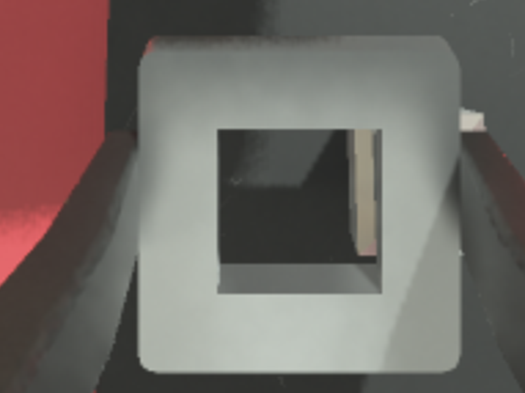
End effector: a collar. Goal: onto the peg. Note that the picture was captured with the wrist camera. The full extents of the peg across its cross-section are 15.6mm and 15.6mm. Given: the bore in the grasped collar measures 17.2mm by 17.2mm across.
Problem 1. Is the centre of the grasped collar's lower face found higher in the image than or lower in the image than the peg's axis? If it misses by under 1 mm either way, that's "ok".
ok
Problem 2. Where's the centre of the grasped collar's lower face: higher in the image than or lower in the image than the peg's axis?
Higher
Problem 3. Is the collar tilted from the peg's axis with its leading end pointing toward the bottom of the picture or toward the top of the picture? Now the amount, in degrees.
Up, 17°
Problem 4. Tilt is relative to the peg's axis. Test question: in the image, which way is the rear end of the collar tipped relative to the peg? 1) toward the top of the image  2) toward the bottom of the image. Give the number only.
2
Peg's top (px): (423, 185)
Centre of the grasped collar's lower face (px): (297, 185)
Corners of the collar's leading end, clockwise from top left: (146, 34), (449, 34), (449, 336), (146, 336)
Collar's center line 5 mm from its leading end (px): (299, 204)
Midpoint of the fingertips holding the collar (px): (298, 182)
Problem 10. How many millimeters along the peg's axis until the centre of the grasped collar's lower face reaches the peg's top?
Unclear when looking along the axis: probably 3 to 18 mm. A look from the side would settle it.
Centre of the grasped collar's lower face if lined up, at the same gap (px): (432, 193)
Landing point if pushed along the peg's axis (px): (297, 178)
